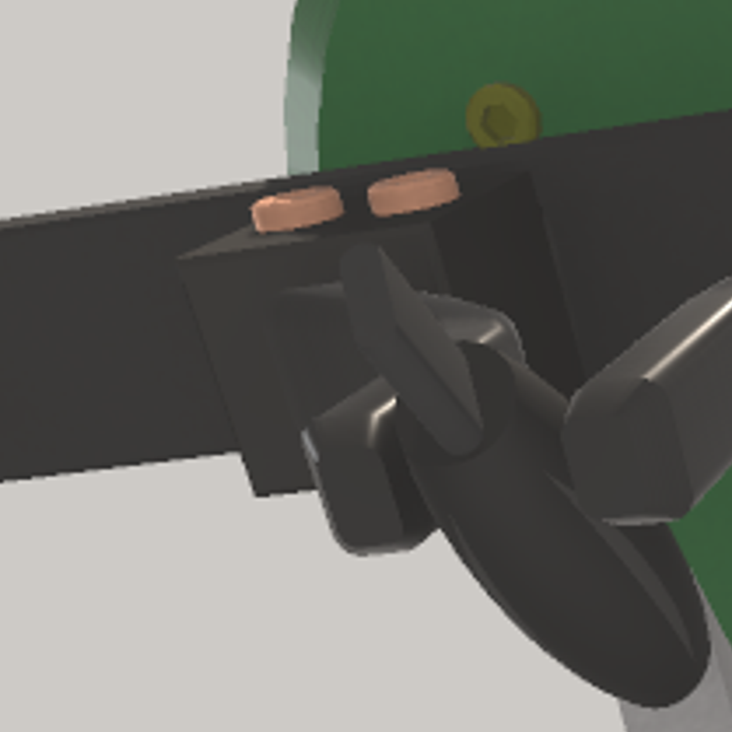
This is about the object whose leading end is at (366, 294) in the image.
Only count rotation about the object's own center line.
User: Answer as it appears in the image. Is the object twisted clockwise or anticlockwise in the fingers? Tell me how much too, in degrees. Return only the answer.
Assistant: 19.4° anticlockwise

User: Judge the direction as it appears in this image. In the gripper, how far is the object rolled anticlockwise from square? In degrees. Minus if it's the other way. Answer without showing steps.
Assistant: 19.4

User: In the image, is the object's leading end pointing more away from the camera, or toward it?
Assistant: Toward
